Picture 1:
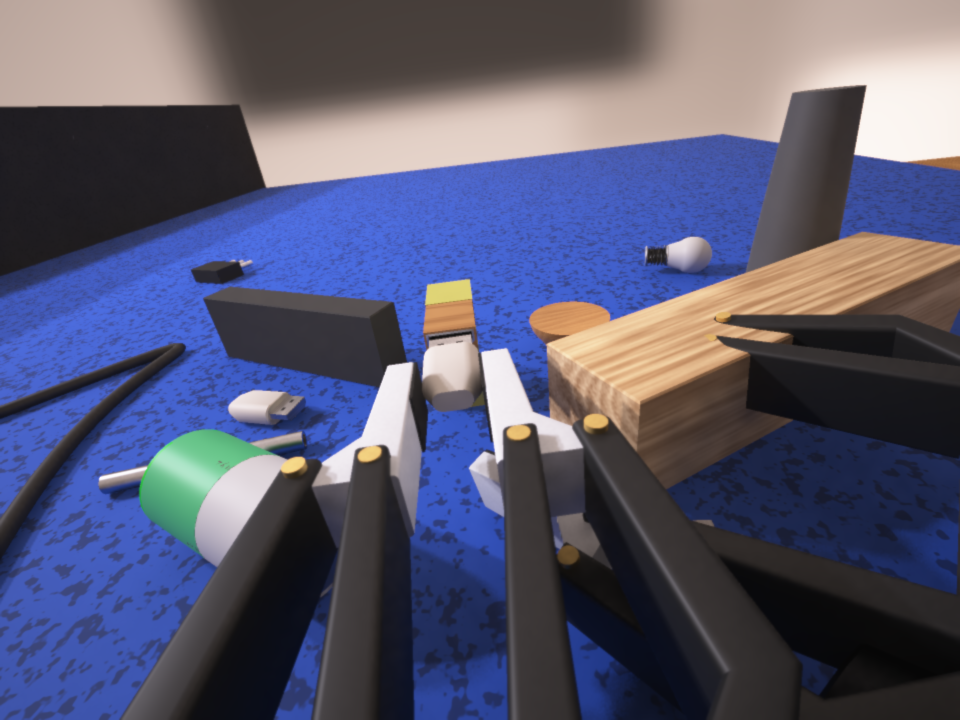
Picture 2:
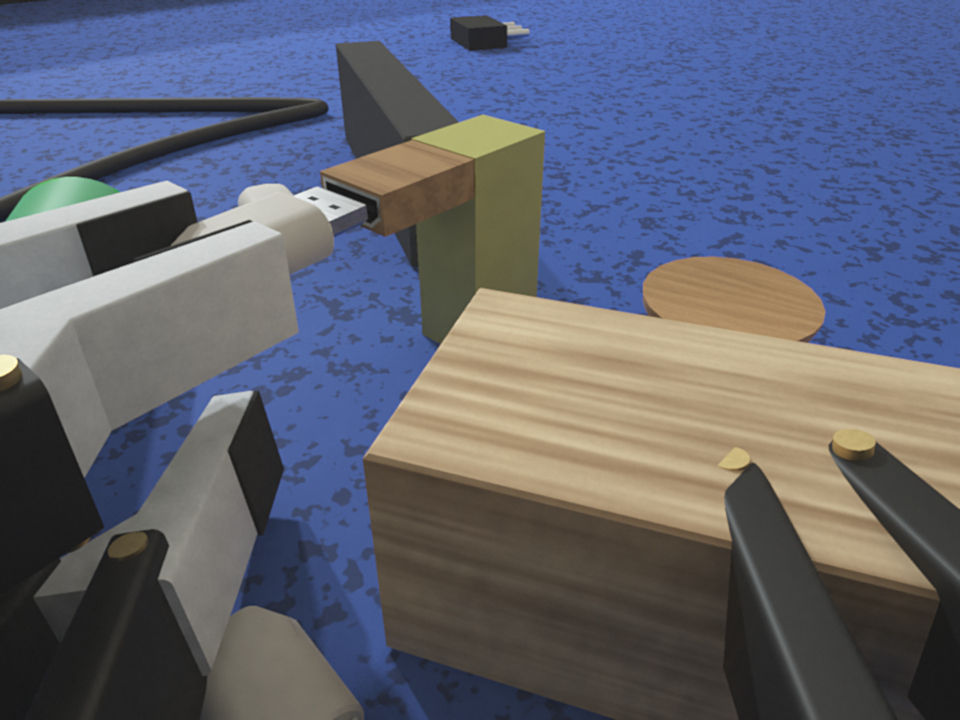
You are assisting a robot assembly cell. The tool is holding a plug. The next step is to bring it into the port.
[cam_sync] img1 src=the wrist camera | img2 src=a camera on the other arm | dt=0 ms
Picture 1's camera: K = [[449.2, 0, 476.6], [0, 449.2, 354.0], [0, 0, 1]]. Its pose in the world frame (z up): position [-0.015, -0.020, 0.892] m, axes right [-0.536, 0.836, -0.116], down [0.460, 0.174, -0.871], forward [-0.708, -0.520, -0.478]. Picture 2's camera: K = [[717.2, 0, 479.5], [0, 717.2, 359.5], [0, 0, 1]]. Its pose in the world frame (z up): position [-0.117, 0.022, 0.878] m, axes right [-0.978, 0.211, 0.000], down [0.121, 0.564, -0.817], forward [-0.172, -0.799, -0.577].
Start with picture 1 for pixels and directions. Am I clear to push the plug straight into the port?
Yes. It's lined up and straight, so push it straight in.

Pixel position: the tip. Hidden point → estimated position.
(451, 343)

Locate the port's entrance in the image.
(450, 340)

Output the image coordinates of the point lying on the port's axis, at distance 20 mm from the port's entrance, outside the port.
(451, 370)

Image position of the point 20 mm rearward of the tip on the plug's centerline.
(452, 375)

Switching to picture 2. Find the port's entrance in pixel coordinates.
(351, 203)

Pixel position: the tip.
(343, 206)

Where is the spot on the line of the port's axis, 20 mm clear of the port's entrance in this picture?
(261, 238)

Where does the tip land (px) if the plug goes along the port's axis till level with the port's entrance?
(351, 203)

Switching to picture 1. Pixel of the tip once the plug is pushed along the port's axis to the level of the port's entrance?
(450, 340)
